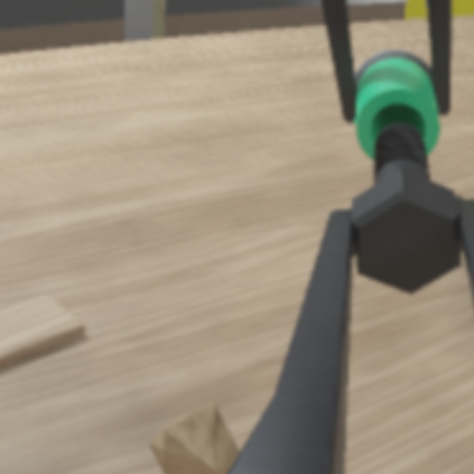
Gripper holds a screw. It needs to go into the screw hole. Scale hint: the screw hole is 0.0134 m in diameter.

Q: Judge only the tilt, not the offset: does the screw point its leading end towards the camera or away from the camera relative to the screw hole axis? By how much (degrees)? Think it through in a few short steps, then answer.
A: Leading end at x=399, y=146
30 mm back along its center line: x=404, y=207
If it were straight, that would be at x=404, y=207
The difference has a component of 0.0 px towards the camera
At about 4.63 px/mm, that's 0.0 / 4.63 = 0.0 mm
Its tail end leans asin(0.0 / 30) = 0° that way
Answer: 0 degrees
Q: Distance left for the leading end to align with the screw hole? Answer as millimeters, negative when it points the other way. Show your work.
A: Leading end at x=399, y=146, screw hole at x=398, y=129
Gap along the axis ≈ 10.6 mm
Pushed straight in, it lands at x=398, y=129
Its miss has a component of 0.0 px right
Scale that way ≈ 4.17 px/mm
Offset = 0.0 / 4.17 = 0.0 mm
Answer: 0.0
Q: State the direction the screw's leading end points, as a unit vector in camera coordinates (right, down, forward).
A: [0.04, -0.34, 0.94]
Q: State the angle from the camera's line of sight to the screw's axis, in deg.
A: 23
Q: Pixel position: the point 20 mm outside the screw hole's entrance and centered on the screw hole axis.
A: x=400, y=163
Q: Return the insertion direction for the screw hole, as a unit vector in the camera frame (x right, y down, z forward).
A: [0.04, -0.34, 0.94]
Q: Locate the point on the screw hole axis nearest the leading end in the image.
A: x=399, y=146
